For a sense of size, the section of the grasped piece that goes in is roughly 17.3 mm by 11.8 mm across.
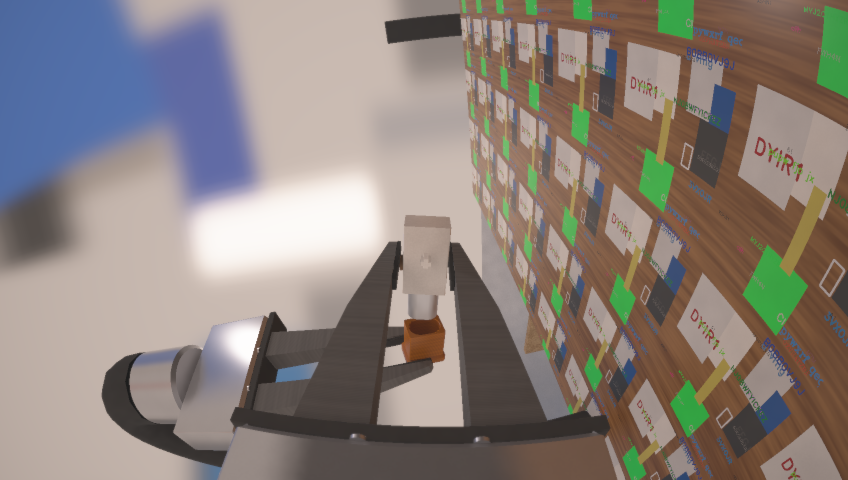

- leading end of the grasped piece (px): (422, 313)
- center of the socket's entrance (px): (424, 325)
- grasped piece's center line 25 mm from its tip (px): (424, 277)
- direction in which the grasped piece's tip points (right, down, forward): [-0.04, 0.90, 0.43]
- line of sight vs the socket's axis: 46 degrees
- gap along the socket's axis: 9.0 mm
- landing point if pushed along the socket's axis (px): (421, 324)
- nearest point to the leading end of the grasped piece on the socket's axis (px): (425, 314)
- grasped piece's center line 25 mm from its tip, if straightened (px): (423, 279)
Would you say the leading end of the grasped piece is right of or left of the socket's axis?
left
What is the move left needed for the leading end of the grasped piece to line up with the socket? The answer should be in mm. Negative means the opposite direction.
-1.8
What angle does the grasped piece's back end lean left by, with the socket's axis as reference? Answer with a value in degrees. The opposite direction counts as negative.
0
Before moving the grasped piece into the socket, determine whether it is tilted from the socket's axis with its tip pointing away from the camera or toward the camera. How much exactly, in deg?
toward, 5 degrees
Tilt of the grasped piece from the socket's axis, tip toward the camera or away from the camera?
toward
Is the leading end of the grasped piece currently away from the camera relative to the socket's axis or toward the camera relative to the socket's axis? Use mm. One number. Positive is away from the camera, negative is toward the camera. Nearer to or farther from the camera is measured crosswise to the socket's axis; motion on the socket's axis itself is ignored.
0.8
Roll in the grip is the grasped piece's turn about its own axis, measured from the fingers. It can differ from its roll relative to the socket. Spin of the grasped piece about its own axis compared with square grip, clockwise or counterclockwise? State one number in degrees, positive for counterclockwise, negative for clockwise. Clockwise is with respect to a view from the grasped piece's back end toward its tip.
0
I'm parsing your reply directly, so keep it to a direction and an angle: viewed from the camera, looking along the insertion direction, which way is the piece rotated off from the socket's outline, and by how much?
clockwise 17°
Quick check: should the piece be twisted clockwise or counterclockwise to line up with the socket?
counterclockwise
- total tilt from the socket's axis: 5 degrees
